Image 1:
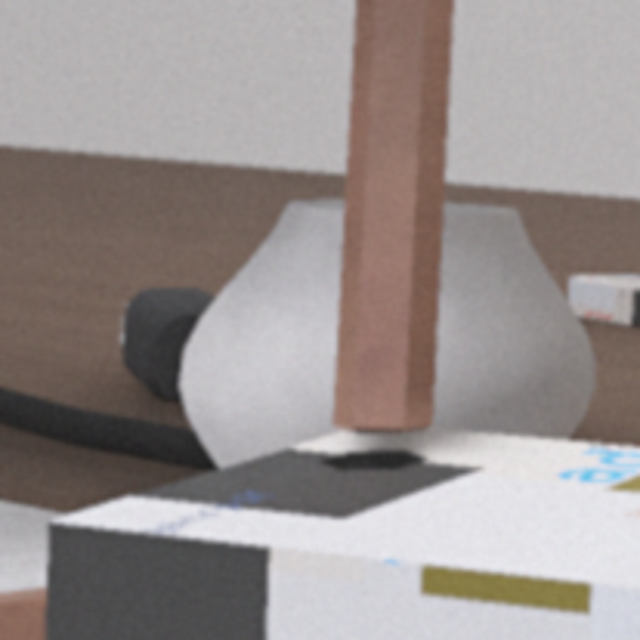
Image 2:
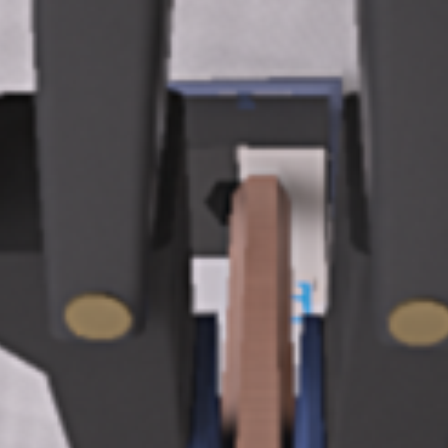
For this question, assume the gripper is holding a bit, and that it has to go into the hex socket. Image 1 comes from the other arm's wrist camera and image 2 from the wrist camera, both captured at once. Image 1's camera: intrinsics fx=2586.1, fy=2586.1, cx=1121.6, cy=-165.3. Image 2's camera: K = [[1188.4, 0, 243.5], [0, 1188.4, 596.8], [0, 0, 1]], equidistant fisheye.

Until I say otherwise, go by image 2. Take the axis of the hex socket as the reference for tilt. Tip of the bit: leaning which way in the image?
Left
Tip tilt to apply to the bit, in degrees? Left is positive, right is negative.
-4°
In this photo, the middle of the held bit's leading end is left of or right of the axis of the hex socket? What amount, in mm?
Right, 3.6 mm
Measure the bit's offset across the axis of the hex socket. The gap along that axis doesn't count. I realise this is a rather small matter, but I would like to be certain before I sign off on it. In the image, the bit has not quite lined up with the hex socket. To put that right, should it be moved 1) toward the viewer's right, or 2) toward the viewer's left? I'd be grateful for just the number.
2
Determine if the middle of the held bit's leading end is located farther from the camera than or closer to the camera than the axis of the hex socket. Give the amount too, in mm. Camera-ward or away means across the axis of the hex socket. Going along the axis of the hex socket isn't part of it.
Closer, 2.9 mm
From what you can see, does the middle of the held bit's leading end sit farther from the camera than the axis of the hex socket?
No
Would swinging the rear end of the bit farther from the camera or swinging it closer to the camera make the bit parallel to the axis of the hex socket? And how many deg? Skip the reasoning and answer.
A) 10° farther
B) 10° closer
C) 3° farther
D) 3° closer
C
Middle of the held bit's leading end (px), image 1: (382, 430)
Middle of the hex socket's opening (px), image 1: (374, 460)
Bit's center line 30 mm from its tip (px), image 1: (401, 63)
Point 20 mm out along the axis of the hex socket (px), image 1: (382, 210)
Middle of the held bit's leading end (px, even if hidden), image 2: (261, 195)
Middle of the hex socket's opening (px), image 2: (234, 202)
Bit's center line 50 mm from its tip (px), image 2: (258, 410)
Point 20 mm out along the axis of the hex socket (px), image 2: (216, 278)
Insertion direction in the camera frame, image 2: [0.10, -0.75, 0.65]
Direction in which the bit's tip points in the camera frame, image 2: [0.02, -0.73, 0.68]
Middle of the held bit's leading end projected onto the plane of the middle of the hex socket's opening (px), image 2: (262, 190)
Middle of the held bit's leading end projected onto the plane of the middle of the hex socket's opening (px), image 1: (382, 448)
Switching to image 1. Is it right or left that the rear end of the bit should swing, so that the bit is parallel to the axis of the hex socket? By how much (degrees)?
Left, 1°
